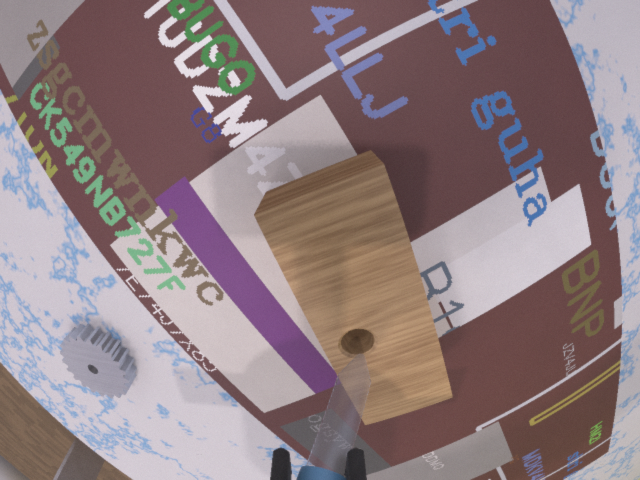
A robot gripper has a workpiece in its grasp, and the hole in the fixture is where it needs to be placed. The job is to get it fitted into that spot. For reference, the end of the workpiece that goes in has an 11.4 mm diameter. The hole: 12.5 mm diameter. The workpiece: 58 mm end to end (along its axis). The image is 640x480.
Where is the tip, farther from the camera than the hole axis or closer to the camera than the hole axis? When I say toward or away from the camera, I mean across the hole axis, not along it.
farther
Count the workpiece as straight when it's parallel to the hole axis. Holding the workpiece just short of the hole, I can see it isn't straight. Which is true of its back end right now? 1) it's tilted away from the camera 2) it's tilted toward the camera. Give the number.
1
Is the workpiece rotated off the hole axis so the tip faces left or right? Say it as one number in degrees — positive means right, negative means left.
+19
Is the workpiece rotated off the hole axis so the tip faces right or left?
right
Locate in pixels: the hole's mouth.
(358, 343)
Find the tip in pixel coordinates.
(361, 356)
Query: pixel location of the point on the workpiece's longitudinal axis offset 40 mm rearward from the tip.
(329, 458)
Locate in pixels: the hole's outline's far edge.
(359, 356)
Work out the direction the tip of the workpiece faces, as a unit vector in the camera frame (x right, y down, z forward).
[0.30, -0.55, 0.78]
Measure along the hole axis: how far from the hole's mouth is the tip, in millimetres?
6 mm
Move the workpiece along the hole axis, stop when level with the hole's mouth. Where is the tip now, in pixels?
(359, 346)
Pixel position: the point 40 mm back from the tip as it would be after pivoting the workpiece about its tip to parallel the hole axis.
(374, 450)
